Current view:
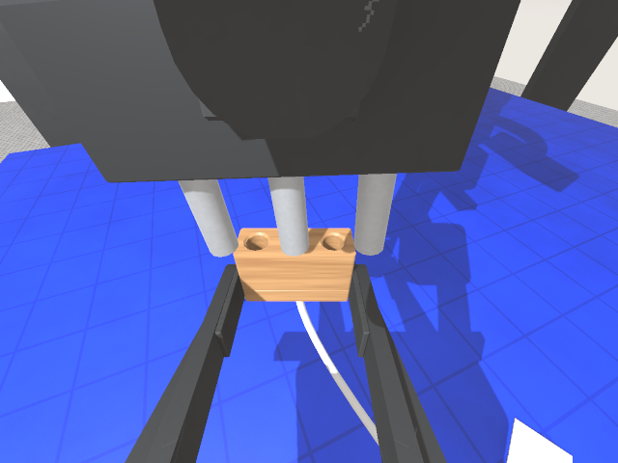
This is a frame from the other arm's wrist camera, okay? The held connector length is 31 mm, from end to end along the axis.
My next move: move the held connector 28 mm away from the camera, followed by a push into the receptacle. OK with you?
Not yet. Swing the held connector's back end 4° right, pivoting on its leading end. Turn it 3° counterclockwise, as seen from its back end. Then make that move, and slide it straight in.
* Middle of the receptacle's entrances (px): x=295, y=241
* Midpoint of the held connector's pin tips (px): x=294, y=245
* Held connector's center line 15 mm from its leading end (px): x=283, y=161
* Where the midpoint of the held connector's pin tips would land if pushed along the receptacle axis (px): x=298, y=323
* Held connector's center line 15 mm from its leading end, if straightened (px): x=290, y=161
